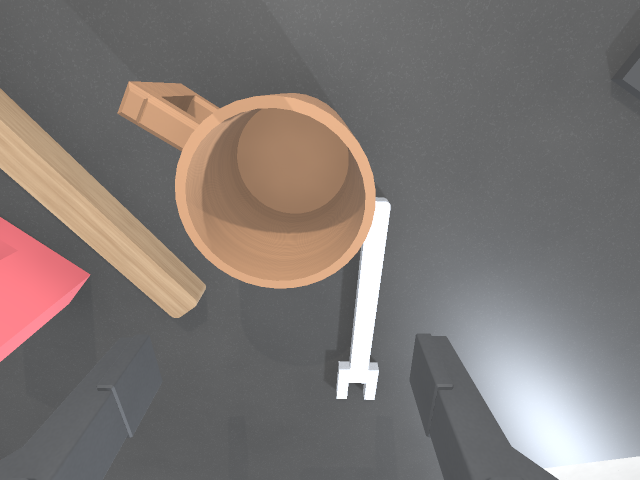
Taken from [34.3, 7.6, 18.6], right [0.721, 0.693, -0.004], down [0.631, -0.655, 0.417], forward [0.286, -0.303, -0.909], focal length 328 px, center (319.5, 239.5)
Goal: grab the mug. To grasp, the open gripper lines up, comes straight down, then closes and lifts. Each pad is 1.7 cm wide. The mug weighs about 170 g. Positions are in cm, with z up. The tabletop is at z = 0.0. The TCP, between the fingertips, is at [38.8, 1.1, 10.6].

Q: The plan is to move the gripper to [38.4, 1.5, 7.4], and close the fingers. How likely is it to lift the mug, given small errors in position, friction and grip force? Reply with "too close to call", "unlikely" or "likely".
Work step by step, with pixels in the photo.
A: Open fingertips: [188, 286] and [392, 285]
Their height above the table: 7.4 cm
Way in: clear.
The fingers overlap it by 0.5 cm from their tips.
They meet a corner or a slope.
That's too steep for friction to hold.
Answer: unlikely

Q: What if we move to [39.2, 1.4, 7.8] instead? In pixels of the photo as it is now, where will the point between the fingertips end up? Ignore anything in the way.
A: [301, 305]

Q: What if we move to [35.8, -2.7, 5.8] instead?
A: [192, 290]

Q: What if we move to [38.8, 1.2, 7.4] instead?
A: [292, 297]
